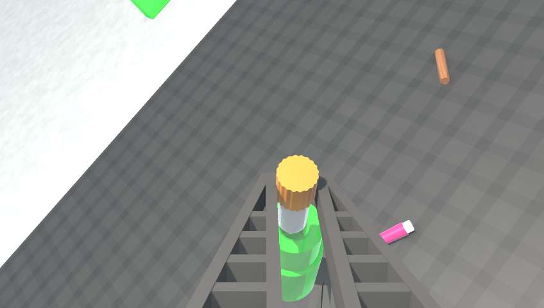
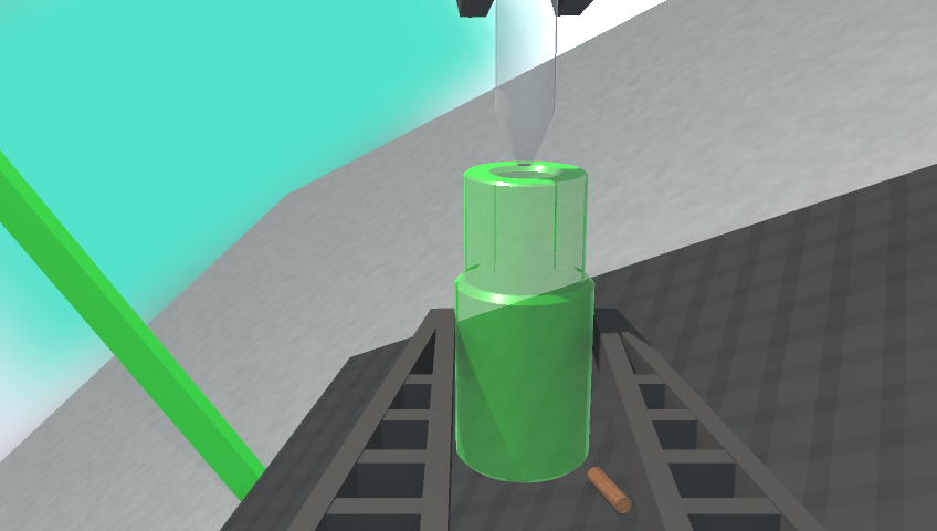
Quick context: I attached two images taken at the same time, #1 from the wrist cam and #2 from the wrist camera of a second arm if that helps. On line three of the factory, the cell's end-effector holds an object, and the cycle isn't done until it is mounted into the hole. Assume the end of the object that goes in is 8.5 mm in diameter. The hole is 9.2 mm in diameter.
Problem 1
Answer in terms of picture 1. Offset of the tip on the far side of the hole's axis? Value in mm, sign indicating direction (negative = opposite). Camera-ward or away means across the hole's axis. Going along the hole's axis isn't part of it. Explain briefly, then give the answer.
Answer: Picture 1: tip at [290, 230], hole at [294, 224]
Picture 2: tip at [524, 164], hole at [525, 171]
Let g be the gap along the axis, d the offset away from picture 1's camera, and s the offset to the right in picture 1
s ≈ -0.9 mm
In picture 1 it looks -1.9 mm out along the axis: 0.42 g + 0.91 d + 0.01 s = -1.9
In picture 2 it looks 0.9 mm out along the axis: 0.98 g + 0.18 d + 0.05 s = 0.9
Solving: g = 1.5 mm, d = -2.8 mm
=> -2.8

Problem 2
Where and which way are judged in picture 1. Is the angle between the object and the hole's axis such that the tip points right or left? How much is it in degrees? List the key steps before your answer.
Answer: Tip at [290, 230]
30 mm back along its center line: [296, 182]
If it were straight, that would be at [296, 182]
The difference has a component of 0.0 px right
At about 3.92 px/mm, that's 0.0 / 3.92 = 0.0 mm
Its back end leans asin(0.0 / 30) = 0° that way
=> 0°
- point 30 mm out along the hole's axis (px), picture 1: [300, 176]
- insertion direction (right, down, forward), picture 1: [-0.02, 0.53, 0.85]
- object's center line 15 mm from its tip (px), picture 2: [525, 58]
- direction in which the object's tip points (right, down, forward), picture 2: [0.00, 0.96, 0.29]
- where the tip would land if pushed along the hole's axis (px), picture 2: [524, 175]
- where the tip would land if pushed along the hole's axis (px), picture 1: [290, 232]
